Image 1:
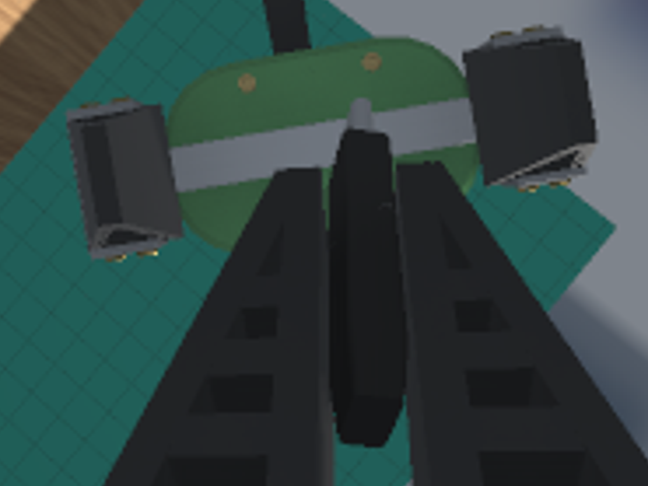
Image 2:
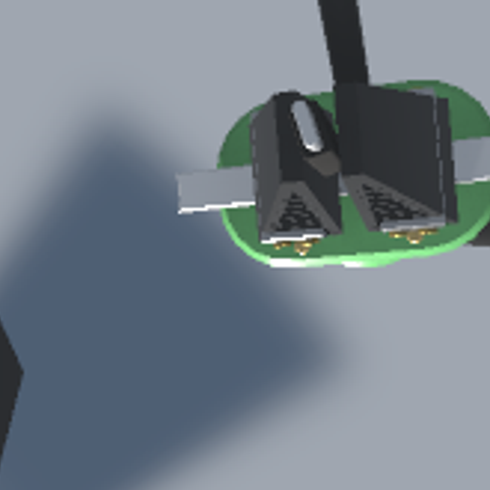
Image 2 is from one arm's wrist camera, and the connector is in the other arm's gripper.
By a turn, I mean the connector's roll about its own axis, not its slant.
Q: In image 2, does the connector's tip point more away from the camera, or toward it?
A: toward

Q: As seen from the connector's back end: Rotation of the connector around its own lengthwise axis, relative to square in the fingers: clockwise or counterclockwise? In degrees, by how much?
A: clockwise, 14°

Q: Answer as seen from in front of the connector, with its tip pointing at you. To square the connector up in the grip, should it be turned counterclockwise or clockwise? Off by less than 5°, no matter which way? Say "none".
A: clockwise
